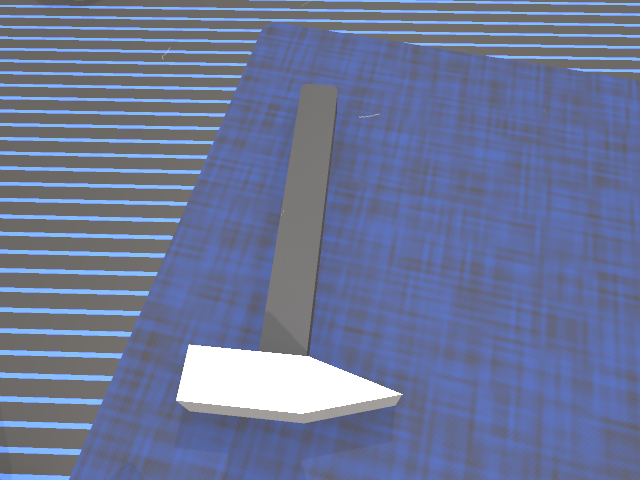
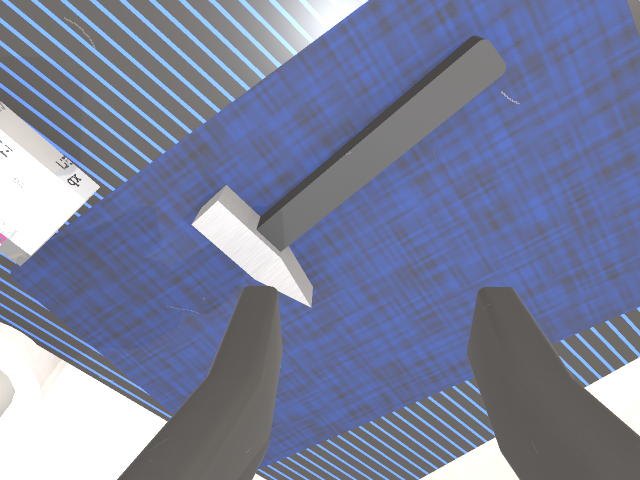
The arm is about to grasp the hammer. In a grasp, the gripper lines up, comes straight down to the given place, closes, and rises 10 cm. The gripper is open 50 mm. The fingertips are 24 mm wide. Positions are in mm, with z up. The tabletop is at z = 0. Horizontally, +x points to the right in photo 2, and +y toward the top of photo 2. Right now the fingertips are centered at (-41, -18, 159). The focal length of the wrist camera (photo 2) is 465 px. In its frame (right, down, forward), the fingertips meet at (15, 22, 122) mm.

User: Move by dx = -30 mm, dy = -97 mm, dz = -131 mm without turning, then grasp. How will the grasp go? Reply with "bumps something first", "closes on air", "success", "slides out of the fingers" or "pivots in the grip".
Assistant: closes on air

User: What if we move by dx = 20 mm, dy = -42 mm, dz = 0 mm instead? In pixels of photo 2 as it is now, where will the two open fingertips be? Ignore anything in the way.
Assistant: (349, 431) and (514, 434)

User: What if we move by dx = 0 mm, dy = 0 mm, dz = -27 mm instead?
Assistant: (289, 268) and (449, 268)
